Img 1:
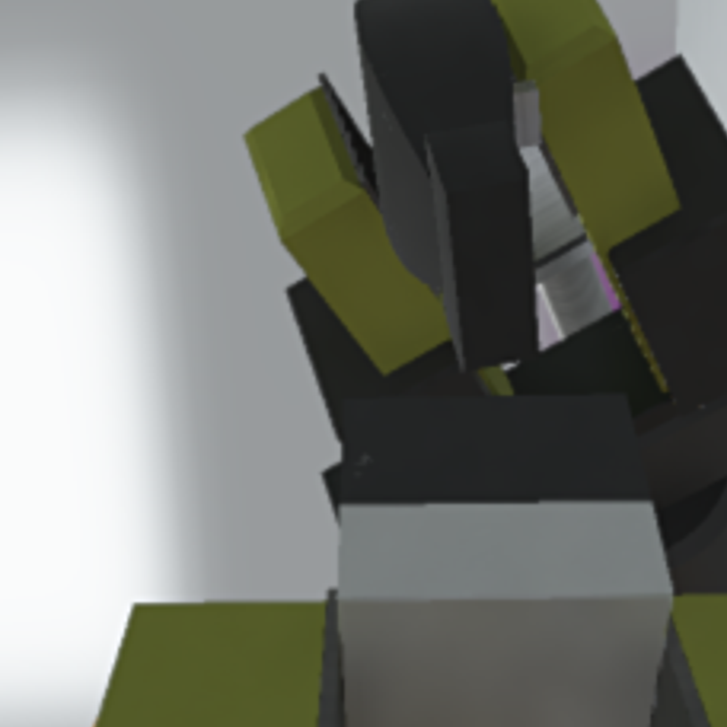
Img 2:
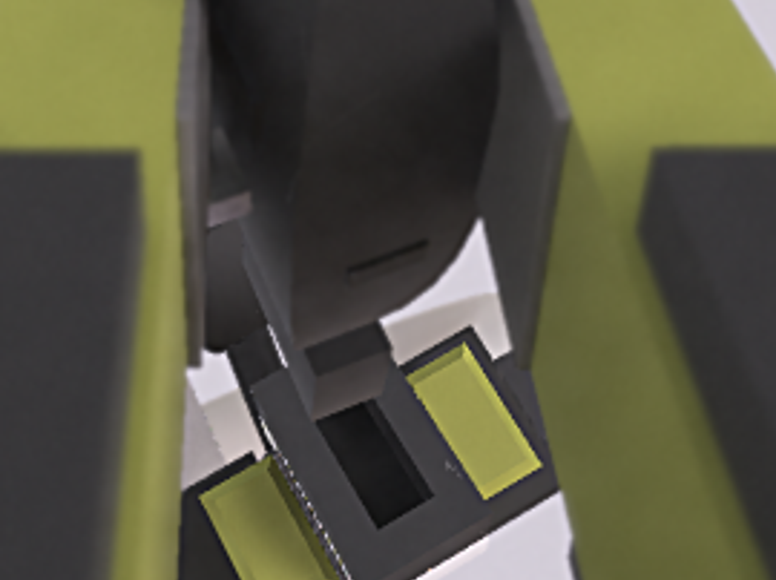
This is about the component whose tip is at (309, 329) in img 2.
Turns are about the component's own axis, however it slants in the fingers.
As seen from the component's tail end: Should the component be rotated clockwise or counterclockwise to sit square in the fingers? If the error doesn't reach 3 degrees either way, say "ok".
Clockwise

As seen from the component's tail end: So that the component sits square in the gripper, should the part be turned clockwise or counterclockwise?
Clockwise

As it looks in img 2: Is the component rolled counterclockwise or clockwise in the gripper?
Counterclockwise

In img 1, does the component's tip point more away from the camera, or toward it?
Toward

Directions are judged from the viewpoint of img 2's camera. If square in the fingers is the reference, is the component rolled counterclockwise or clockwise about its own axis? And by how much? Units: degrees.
22 degrees counterclockwise
